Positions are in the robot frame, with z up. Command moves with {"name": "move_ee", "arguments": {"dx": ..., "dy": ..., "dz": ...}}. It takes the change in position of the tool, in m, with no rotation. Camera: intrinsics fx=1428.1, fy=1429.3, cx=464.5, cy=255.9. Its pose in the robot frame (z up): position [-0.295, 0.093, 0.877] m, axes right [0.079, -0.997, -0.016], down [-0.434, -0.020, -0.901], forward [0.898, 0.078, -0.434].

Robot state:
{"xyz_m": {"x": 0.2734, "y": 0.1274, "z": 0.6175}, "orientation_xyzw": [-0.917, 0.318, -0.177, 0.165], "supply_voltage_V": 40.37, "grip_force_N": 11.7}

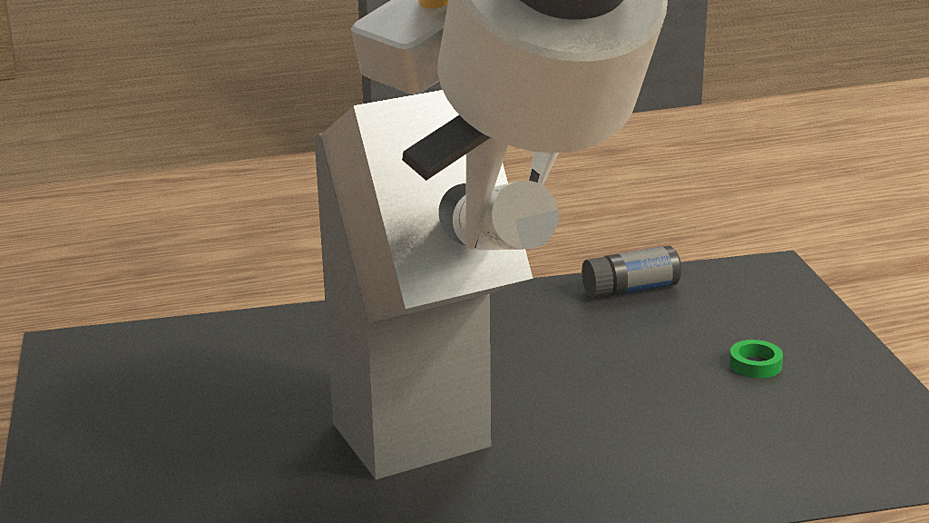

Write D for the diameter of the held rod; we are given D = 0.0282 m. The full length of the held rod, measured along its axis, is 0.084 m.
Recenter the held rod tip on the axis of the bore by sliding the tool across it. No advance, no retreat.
{"name": "move_ee", "arguments": {"dx": 0.0016, "dy": 0.0026, "dz": 0.0043}}
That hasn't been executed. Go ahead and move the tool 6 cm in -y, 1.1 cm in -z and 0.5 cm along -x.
{"name": "move_ee", "arguments": {"dx": -0.0050, "dy": -0.0600, "dz": -0.0110}}
